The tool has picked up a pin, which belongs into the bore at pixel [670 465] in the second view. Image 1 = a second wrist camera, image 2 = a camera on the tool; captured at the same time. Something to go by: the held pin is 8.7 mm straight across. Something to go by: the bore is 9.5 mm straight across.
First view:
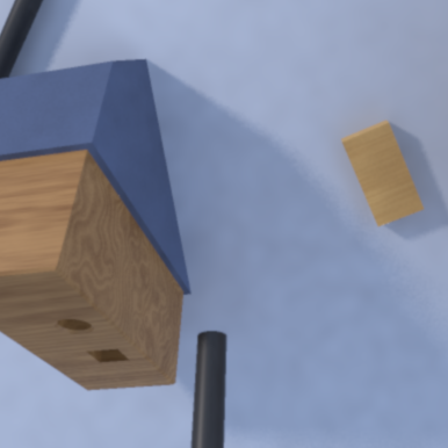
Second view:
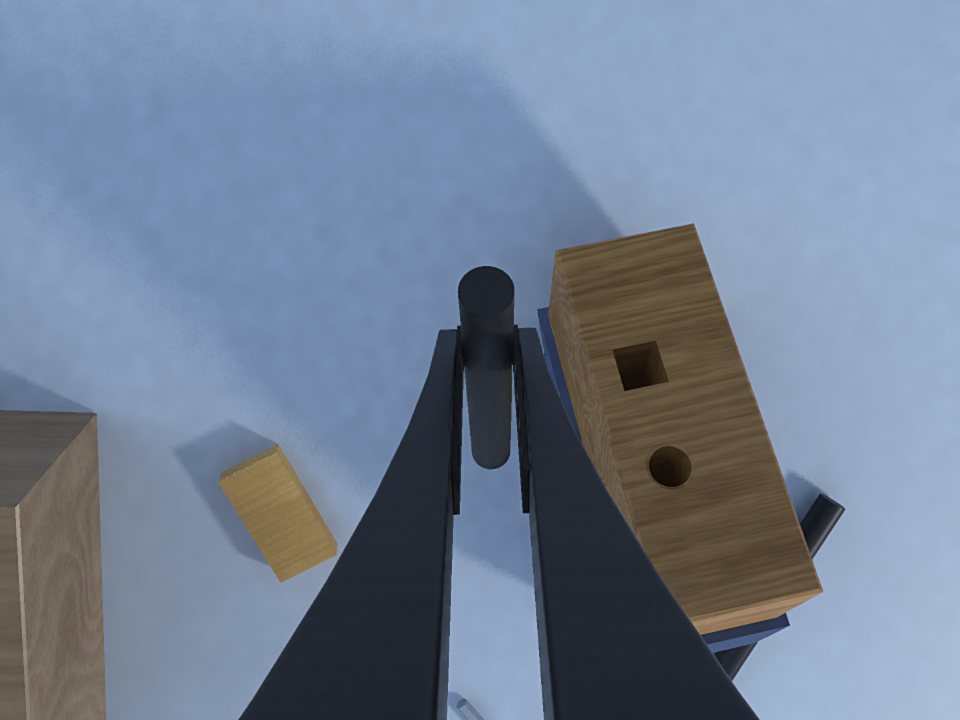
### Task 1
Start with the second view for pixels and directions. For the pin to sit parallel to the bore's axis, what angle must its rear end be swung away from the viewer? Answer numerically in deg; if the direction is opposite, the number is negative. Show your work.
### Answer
If it were straight, the pin would be seen about 18° from end-on
It's seen about 19° from end-on
Its rear end leans 19 - 18 = 1° away from the viewer, so its tip points toward the viewer
Answer: -1

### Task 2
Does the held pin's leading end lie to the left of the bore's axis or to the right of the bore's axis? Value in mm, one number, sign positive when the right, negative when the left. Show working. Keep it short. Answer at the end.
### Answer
Tip at (491, 450), bore at (670, 465)
Gap along the axis ≈ 1.4 mm
Pushed straight in, it lands at (491, 452)
Its miss has a component of 176.8 px to the left
Scale that way ≈ 4.51 px/mm
Offset = 176.8 / 4.51 = 39.2 mm
Answer: -39.2

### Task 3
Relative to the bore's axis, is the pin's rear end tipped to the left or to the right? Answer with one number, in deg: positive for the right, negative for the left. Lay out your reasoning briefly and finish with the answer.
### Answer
Tip at (491, 450)
50 mm back along its center line: (488, 358)
If it were straight, that would be at (489, 363)
The difference has a component of 2.9 px to the left
At about 5.66 px/mm, that's 2.9 / 5.66 = 0.5 mm
Its rear end leans asin(0.5 / 50) = 1° that way, so its tip points to the right
Answer: -1
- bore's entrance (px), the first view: (74, 326)
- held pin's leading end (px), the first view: (212, 336)
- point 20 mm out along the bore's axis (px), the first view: (58, 399)
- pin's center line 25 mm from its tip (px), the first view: (208, 428)
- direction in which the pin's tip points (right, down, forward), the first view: [-0.01, -0.79, 0.61]
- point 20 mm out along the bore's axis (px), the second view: (687, 436)
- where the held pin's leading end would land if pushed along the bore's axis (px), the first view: (212, 331)
